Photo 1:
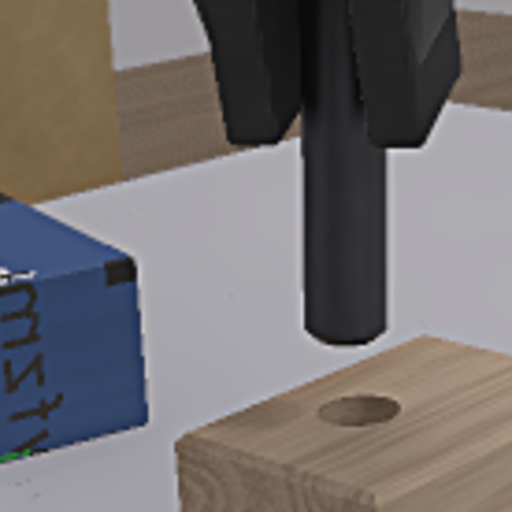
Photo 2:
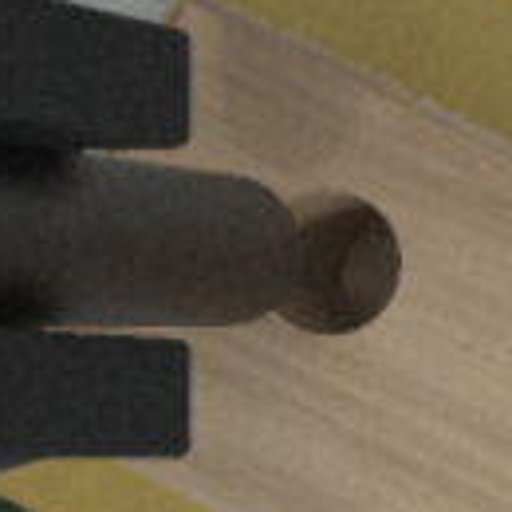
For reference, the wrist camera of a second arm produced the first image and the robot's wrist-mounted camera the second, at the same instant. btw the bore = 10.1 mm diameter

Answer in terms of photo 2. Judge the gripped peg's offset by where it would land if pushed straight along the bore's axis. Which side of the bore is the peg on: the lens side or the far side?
the far side

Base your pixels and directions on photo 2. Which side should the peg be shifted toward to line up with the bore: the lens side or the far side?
the lens side

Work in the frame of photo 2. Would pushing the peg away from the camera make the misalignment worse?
Yes

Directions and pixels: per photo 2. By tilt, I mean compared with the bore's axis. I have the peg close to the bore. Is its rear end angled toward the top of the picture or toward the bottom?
Bottom
